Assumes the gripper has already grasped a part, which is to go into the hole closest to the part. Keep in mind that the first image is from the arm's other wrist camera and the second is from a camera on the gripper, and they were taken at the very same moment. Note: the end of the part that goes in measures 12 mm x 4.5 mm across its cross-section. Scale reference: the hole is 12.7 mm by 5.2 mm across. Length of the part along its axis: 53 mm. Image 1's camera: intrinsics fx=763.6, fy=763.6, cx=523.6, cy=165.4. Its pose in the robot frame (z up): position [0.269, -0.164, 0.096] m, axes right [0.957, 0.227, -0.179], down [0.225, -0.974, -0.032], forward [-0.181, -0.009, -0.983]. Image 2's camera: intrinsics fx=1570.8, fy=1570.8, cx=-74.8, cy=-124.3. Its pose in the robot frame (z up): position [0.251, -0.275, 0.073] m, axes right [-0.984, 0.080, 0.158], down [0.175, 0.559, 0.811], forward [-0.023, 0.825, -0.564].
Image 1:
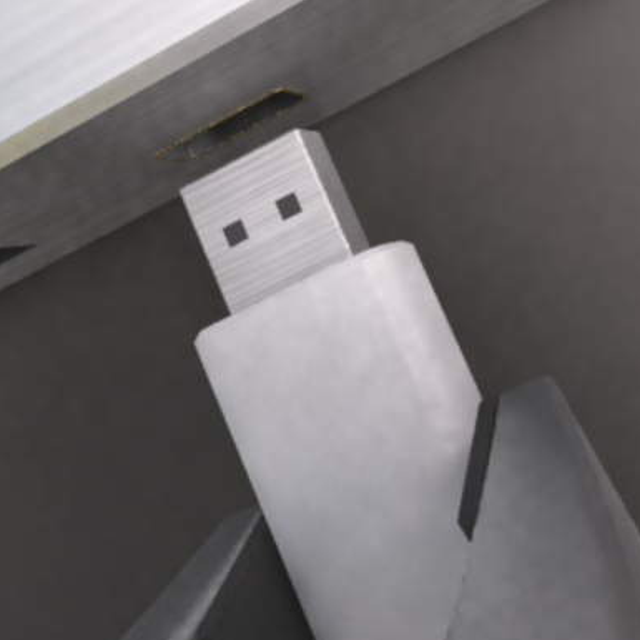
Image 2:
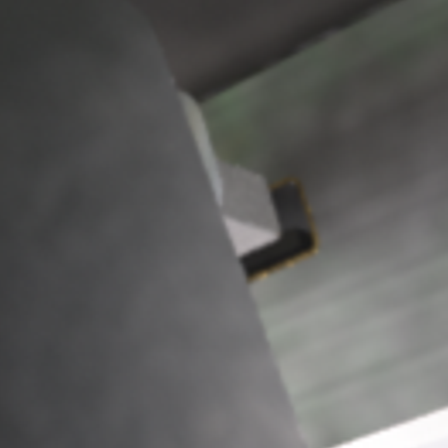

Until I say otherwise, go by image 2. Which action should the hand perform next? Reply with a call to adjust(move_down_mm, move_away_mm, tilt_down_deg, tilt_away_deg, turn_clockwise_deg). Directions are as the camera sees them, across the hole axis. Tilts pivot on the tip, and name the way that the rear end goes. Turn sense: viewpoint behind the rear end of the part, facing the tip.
adjust(0.0, -0.2, 0, 0, 0)

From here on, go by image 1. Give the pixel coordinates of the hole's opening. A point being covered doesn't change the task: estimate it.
(232, 126)

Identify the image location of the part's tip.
(249, 159)

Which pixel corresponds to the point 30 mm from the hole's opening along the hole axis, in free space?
(372, 449)

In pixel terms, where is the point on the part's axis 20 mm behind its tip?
(341, 373)

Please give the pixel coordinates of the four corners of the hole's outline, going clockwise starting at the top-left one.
(154, 156), (279, 89), (307, 97), (191, 159)

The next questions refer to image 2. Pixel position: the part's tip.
(203, 238)

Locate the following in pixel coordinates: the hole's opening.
(231, 247)

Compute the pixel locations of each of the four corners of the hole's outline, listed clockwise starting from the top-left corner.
(152, 245), (295, 178), (317, 248), (170, 313)

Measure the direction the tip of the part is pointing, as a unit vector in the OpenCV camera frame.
[0.68, 0.32, 0.66]

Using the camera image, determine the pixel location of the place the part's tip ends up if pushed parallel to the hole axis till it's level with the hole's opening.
(229, 246)

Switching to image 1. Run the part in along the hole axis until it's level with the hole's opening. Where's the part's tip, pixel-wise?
(235, 125)

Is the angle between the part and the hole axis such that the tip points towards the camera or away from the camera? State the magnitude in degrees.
0°
